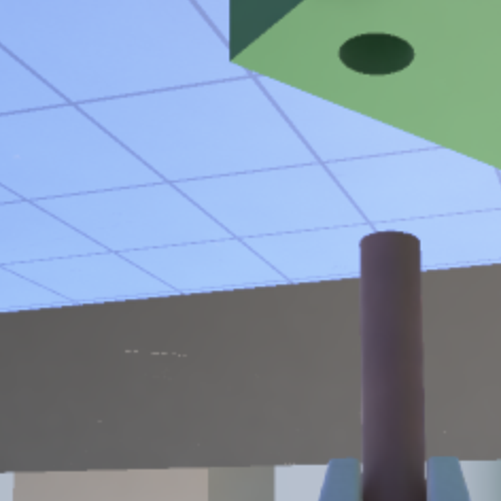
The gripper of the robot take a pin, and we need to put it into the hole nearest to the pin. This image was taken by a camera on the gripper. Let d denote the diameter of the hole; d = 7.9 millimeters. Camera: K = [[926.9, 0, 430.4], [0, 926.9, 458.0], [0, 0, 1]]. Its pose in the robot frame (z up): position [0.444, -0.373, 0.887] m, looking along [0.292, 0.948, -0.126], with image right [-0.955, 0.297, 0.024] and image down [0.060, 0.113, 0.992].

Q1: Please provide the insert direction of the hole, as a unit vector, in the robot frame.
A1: [0.00, 0.00, -1.00]
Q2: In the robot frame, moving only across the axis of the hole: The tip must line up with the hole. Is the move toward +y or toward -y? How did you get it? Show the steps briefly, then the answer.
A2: Move to the right ≈ -1.0 mm, along [-0.94, 0.34, 0.00]
Move further from the camera ≈ -0.4 mm, along [0.34, 0.94, 0.00]
y: -1.0 × 0.34 + -0.4 × 0.94 = -0.7 mm
Answer: -y
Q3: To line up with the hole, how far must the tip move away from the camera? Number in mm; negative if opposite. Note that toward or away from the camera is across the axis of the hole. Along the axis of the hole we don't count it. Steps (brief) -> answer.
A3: Tip at x=390, y=243, hole at x=376, y=54
Gap along the axis ≈ 20.0 mm
Pushed straight in, it lands at x=386, y=57
Its miss has a component of 2.2 px further from the camera
Scale that way ≈ 5.38 px/mm
Offset = 2.2 / 5.38 = 0.4 mm
Answer: -0.4
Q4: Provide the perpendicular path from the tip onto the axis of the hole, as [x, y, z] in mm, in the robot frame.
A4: [0.8, -0.7, 0.0]
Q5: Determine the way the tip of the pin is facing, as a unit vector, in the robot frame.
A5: [0.01, 0.04, -1.00]
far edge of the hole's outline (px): x=377, y=75
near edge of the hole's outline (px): x=376, y=32
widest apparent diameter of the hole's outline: 76 px
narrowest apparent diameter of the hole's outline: 42 px
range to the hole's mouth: 10.5 cm
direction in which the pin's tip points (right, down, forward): [-0.02, -0.99, 0.16]
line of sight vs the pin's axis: 68 deg
